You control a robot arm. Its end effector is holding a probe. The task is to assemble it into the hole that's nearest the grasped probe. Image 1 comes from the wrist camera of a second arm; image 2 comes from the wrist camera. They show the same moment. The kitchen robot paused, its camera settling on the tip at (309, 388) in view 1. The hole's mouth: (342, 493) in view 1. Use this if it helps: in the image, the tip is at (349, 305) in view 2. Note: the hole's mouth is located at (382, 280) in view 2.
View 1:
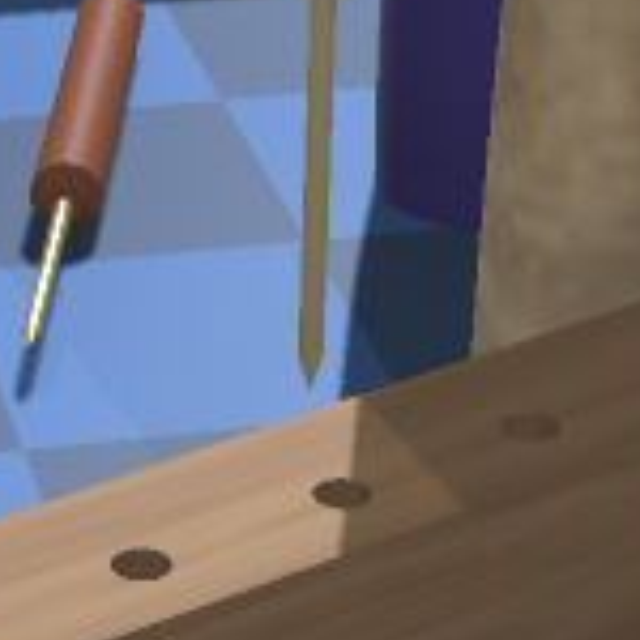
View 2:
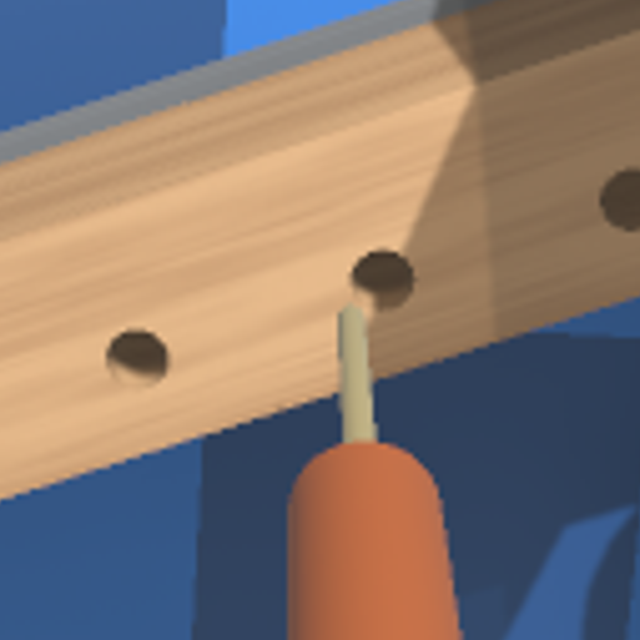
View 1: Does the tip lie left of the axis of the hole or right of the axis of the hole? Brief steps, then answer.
Tip at (309, 388), hole at (342, 493)
Gap along the axis ≈ 9.5 mm
Pushed straight in, it lands at (305, 491)
Its miss has a component of 36.6 px left
Scale that way ≈ 12.37 px/mm
Offset = 36.6 / 12.37 = 3.0 mm
So: Left
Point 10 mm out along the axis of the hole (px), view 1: (346, 386)
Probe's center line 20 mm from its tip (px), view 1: (317, 163)
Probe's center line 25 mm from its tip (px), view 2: (358, 432)
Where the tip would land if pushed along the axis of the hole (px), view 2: (347, 265)
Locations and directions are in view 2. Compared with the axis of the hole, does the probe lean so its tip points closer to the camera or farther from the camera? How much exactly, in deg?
0 deg
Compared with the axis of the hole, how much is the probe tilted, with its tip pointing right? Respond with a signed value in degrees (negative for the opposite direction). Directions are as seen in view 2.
0
